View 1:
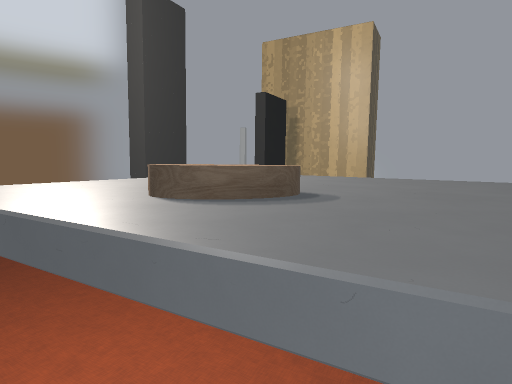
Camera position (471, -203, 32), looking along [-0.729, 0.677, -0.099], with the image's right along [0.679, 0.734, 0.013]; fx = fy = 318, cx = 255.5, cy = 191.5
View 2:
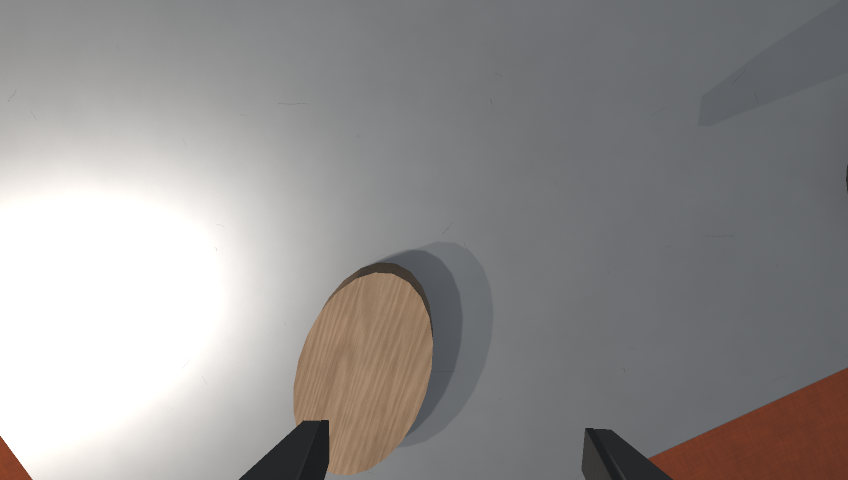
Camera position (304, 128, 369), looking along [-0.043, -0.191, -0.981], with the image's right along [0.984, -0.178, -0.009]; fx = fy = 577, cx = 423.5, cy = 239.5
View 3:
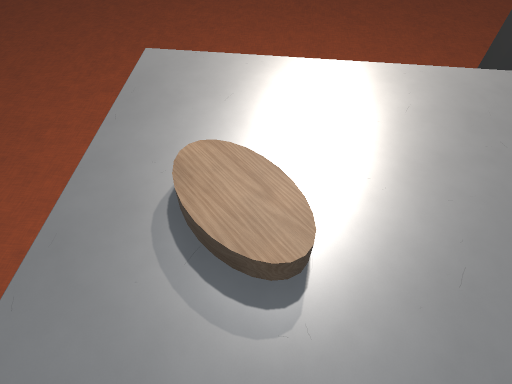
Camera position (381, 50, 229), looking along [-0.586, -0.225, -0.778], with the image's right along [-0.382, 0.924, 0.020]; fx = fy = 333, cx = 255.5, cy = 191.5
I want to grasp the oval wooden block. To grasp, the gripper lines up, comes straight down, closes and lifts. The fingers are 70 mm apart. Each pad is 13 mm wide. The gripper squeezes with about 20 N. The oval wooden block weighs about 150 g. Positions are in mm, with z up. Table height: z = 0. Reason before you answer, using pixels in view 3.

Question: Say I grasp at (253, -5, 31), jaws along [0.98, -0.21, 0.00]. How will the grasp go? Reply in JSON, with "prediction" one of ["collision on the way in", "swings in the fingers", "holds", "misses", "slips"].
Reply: Open fingertips: (217, 248) and (273, 183)
Their height above the table: 31 mm
Way in: clear.
Between the pads: nothing. They close 3 mm short of it.
Answer: {"prediction": "misses"}
